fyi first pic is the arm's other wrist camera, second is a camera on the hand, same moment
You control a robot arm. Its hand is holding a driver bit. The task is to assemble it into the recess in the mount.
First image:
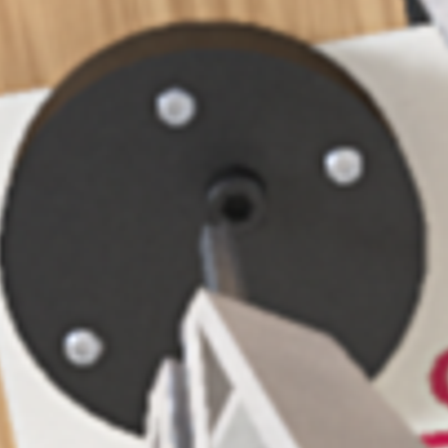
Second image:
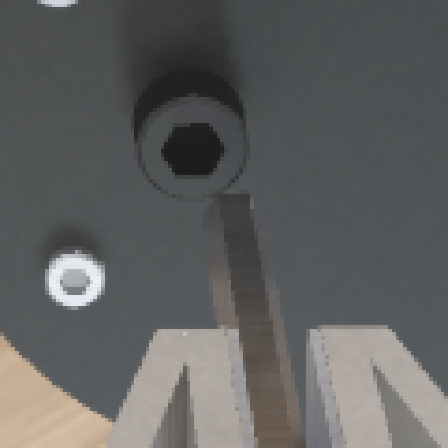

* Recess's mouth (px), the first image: (237, 208)
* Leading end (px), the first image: (217, 238)
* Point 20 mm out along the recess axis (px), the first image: (246, 272)
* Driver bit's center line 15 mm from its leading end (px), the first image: (226, 289)
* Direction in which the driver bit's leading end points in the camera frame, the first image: [-0.02, -0.23, 0.97]
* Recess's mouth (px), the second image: (193, 150)
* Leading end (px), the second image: (232, 216)
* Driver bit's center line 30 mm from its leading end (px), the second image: (265, 419)
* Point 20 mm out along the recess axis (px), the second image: (210, 276)
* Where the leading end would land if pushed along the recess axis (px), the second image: (225, 177)
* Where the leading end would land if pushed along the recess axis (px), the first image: (215, 218)

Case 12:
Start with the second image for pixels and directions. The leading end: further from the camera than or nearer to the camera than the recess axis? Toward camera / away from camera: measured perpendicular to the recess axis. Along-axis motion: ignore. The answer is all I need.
Further

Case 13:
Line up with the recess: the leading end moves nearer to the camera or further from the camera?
Nearer

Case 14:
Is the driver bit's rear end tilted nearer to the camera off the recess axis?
Yes

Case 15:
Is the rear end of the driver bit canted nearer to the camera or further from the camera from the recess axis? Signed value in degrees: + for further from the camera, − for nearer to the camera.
-2
